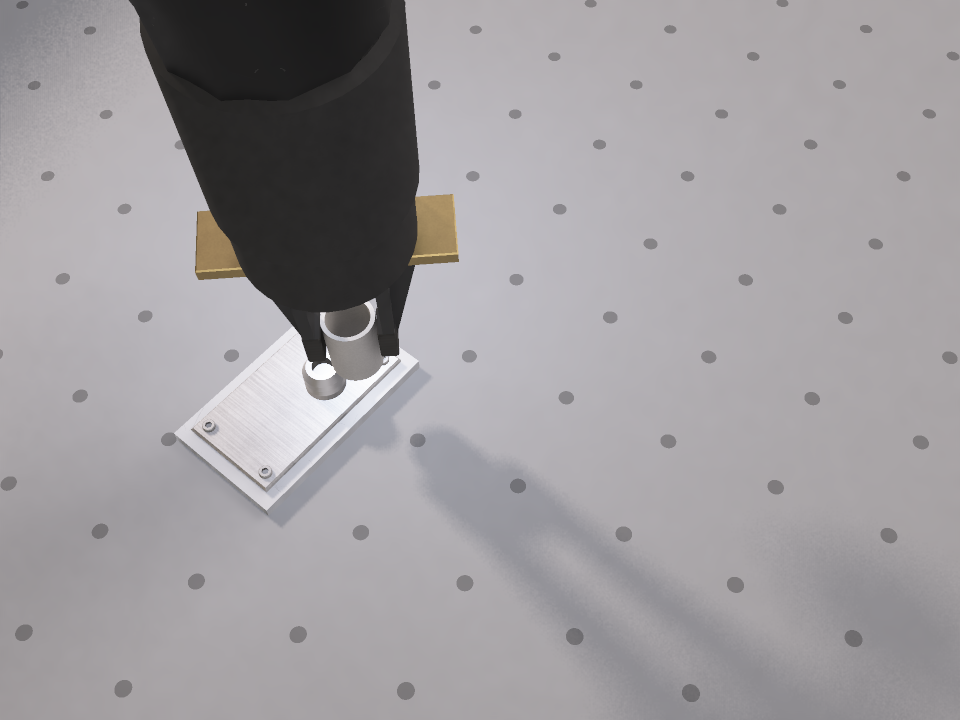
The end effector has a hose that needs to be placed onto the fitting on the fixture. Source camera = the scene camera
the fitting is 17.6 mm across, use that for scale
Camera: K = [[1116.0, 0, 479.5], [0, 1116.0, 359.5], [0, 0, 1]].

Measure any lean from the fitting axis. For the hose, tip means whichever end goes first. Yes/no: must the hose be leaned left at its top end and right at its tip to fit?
no
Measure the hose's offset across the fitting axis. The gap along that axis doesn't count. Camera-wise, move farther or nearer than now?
Farther
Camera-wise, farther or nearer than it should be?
Nearer
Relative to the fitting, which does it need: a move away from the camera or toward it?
away
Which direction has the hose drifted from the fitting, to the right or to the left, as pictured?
It has drifted to the right.
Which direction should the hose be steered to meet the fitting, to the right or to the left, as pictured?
It should be steered to the left.
